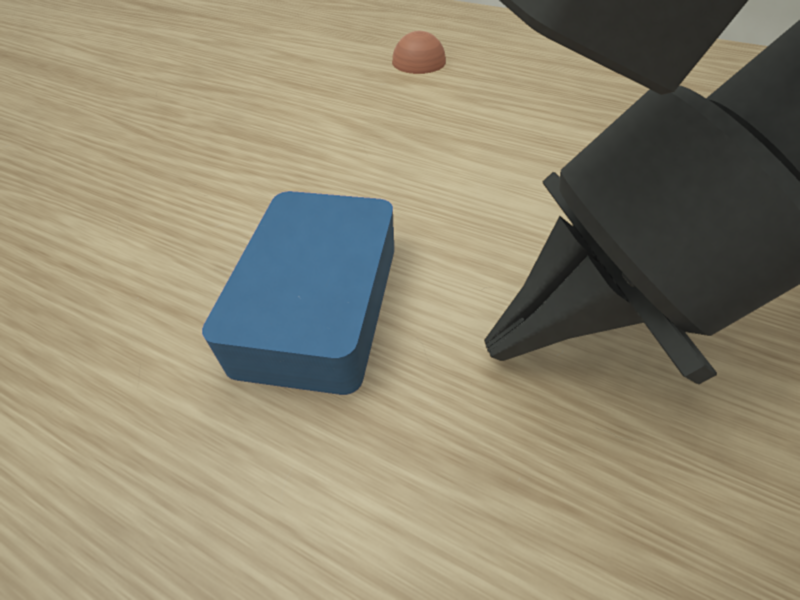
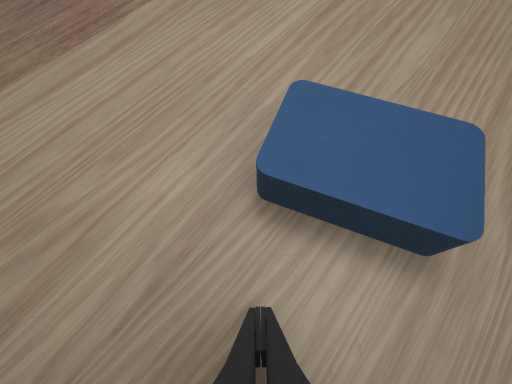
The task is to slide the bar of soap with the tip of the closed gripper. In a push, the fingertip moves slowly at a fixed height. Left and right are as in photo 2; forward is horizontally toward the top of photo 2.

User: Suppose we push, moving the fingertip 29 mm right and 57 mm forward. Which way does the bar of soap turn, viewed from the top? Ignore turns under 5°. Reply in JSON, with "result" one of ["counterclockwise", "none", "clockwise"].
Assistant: {"result": "clockwise"}
